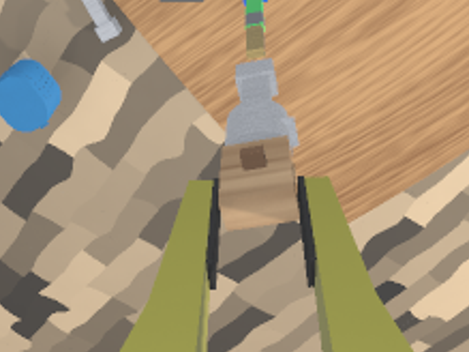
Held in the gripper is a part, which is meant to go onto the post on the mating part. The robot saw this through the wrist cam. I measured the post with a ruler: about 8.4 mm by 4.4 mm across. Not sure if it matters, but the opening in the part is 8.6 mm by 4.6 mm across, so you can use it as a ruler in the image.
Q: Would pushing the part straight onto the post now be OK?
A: Yes. It's lined up and straight, so guide it straight on.

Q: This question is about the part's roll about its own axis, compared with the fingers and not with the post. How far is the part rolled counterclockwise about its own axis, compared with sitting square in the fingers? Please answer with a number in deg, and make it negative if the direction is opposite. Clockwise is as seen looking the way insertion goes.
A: 10

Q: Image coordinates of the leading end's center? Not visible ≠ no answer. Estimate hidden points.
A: [256, 73]

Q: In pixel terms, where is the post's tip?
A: [255, 53]

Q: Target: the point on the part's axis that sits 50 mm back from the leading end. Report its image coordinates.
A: [257, 134]

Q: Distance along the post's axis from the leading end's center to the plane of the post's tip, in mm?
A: Hard to tell at this size: about 9 to 34 mm. A closer look would settle it.

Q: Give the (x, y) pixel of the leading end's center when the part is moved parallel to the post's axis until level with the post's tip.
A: [255, 53]

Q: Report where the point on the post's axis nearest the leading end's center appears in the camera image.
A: [256, 73]
